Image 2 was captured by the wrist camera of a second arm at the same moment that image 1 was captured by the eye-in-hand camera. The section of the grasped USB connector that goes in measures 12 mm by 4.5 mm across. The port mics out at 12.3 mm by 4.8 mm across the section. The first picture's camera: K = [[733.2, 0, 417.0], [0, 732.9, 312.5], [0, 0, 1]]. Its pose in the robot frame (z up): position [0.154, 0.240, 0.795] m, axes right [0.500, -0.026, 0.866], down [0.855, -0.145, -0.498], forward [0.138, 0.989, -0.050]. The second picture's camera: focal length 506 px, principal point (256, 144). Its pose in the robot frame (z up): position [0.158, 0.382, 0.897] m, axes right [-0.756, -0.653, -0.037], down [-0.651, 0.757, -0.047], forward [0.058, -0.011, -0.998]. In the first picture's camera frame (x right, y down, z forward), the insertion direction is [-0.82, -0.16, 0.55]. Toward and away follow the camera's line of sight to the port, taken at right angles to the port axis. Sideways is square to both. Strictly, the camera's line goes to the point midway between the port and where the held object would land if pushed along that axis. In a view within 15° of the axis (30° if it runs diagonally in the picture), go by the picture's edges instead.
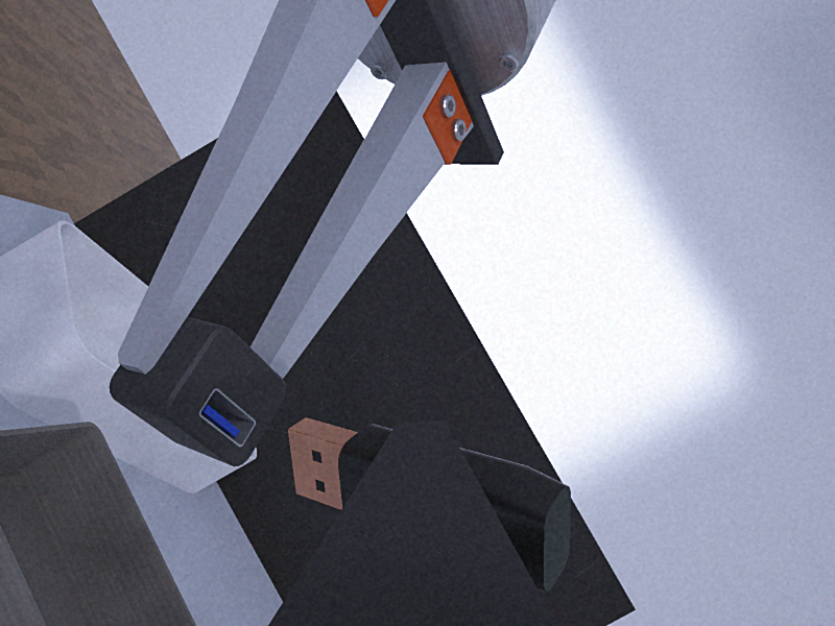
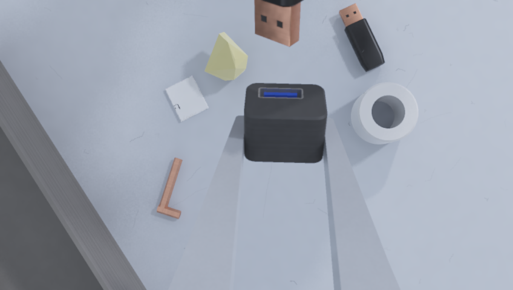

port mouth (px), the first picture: (228, 418)
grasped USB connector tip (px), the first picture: (300, 455)
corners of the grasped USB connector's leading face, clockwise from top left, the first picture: (286, 428), (305, 416), (313, 480), (295, 494)
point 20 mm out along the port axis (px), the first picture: (314, 449)
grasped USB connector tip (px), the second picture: (276, 37)
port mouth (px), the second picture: (280, 93)
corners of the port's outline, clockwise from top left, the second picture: (259, 88), (301, 89), (302, 98), (259, 97)
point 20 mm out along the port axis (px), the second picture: (283, 29)
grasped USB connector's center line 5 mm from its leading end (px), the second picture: (276, 20)
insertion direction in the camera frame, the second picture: [0.00, 0.79, 0.62]
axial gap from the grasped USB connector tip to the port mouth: 16.8 mm
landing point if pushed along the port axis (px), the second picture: (274, 90)
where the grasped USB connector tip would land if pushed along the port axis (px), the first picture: (229, 429)
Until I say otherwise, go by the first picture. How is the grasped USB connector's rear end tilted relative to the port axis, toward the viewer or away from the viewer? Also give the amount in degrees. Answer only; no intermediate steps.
1 degree away
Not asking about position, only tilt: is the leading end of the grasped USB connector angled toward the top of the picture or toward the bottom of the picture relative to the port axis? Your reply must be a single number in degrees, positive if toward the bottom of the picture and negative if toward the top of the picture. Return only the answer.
2
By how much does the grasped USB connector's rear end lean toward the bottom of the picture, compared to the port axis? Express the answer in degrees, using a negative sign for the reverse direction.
-2
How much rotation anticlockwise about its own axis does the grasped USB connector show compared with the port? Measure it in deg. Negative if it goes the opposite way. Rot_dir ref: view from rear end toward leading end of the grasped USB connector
-37
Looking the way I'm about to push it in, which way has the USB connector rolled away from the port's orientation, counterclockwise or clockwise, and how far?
Clockwise, 37°.
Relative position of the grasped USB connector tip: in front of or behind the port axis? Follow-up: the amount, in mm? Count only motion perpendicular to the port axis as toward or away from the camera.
1.3 mm behind
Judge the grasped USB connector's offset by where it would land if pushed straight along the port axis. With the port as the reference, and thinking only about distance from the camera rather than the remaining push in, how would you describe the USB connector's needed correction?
Closer to the camera
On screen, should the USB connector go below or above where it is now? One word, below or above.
above
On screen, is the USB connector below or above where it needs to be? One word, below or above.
below
